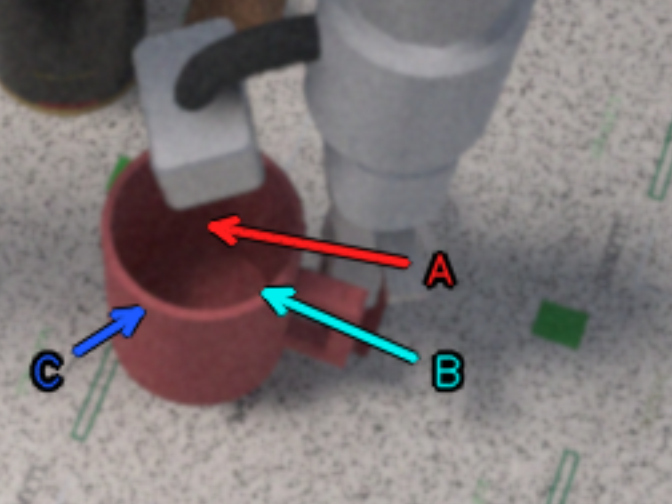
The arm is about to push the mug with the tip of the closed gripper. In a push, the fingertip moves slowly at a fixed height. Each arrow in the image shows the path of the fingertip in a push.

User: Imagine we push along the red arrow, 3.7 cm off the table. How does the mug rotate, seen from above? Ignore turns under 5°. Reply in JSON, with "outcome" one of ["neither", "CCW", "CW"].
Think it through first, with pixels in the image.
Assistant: The push goes from (405, 262) to (213, 226).
In the image, it goes mostly left.
The center of mass is at (214, 291). Projected to the push's height, it's at (214, 286).
The push's line passes above the center of mass.
Pushing left, above the center of mass, turns it counterclockwise.
Answer: {"outcome": "CCW"}
